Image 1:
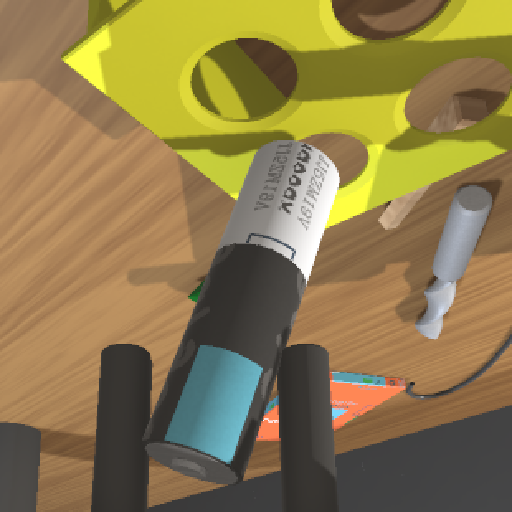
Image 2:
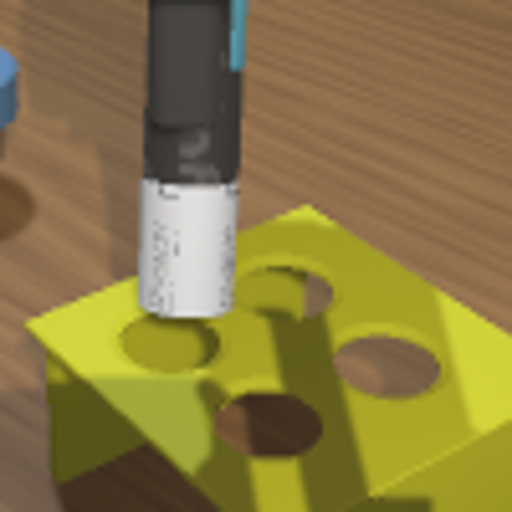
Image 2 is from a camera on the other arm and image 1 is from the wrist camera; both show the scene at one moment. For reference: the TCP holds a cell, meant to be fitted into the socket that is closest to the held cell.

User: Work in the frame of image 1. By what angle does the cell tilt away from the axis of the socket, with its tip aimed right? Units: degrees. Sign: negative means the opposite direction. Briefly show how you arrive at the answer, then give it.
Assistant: Tip at [295, 172]
50 mm back along its center line: [218, 386]
If it were straight, that would be at [317, 402]
The difference has a component of 94.8 px left
At about 5.65 px/mm, that's 94.8 / 5.65 = 16.8 mm
Its tail end leans asin(16.8 / 50) = 20° that way, so its tip points right
Answer: +20
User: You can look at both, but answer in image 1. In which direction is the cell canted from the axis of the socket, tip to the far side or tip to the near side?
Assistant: Far side
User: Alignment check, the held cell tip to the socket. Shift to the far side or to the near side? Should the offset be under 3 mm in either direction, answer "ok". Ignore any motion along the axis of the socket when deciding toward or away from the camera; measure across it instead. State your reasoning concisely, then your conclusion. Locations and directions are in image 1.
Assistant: Image 1: tip at [295, 172], socket at [322, 168]
Image 2: tip at [184, 305], socket at [170, 337]
Let g be the gap along the axis, d the offset away from image 1's camera, and s the offset to the right in image 1
s ≈ -5.6 mm
In image 1 it looks -0.1 mm out along the axis: 0.78 g + 0.62 d + 0.01 s = -0.1
In image 2 it looks 2.7 mm across the axis (right is positive): -0.98 d + 0.2 s = 2.7
Solving: g = 3.0 mm, d = -3.9 mm
Answer: Far side
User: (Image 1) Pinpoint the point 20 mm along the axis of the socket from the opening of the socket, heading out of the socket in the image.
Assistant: [332, 250]
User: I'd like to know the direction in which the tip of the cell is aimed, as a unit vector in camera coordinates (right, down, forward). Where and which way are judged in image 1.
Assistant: [0.32, -0.87, 0.37]
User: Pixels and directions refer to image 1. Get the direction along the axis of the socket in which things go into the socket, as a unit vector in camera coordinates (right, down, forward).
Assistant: [-0.03, -0.93, 0.37]
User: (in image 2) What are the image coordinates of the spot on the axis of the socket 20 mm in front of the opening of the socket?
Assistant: [171, 251]
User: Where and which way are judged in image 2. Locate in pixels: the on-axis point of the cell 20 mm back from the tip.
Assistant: [189, 204]
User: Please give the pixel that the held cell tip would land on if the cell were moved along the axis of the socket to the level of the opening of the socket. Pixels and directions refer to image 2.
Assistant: [184, 318]
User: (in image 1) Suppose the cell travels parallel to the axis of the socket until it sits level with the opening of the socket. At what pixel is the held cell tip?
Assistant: [294, 160]
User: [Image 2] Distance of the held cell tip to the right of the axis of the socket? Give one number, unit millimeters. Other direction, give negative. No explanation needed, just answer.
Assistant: +2.7
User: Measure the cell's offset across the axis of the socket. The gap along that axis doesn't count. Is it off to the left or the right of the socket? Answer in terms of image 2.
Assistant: right
